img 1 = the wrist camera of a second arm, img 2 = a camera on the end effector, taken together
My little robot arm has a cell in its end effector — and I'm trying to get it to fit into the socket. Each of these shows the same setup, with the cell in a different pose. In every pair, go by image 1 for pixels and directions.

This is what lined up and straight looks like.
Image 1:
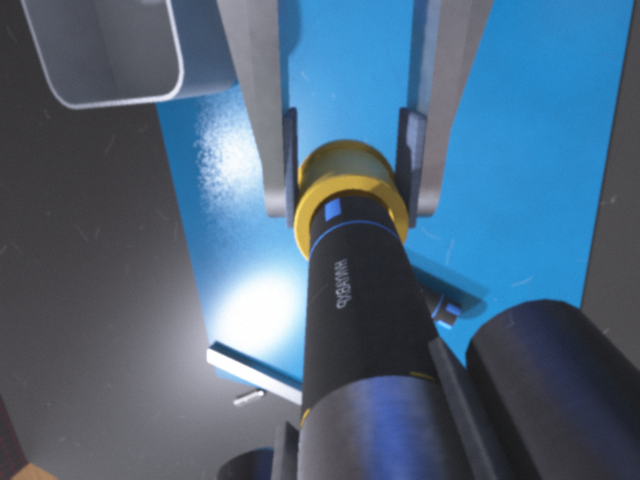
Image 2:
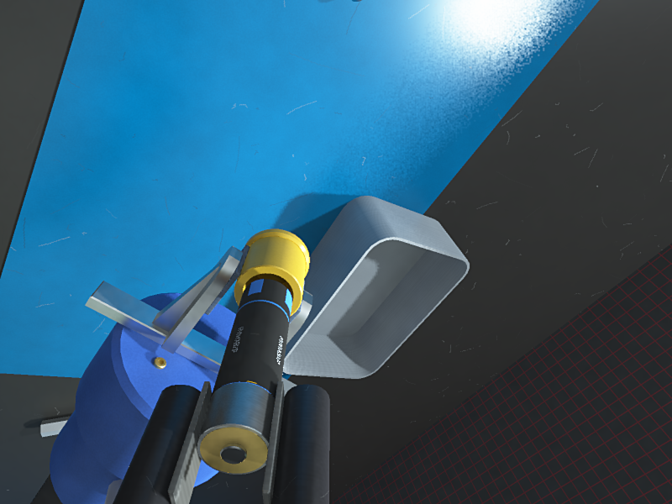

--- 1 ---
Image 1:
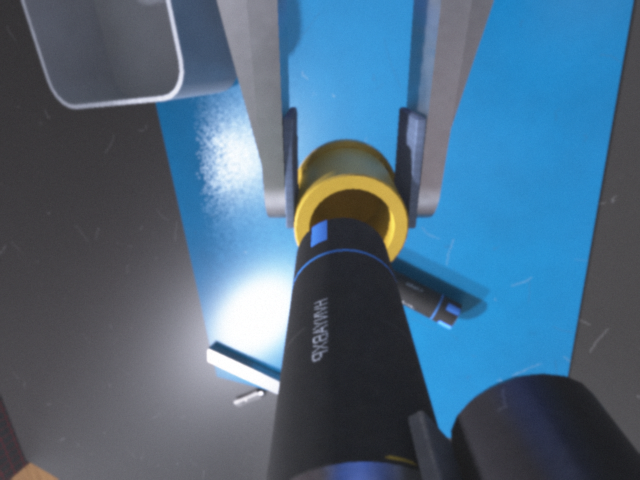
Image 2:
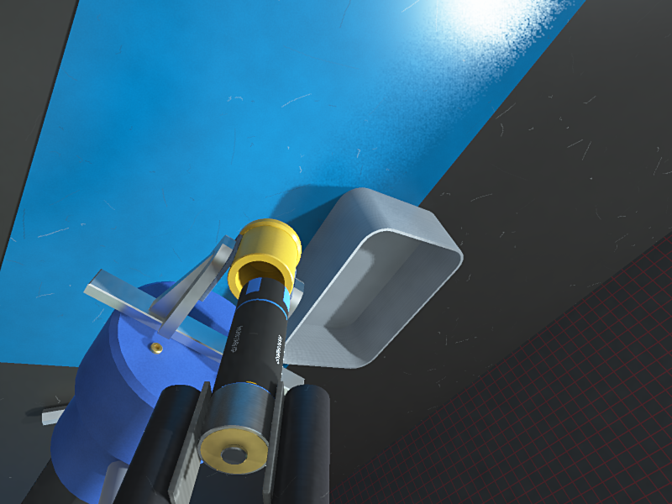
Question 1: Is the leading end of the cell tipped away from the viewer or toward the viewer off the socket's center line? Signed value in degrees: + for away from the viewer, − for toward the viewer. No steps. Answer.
0
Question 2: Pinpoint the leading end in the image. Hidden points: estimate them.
(341, 258)
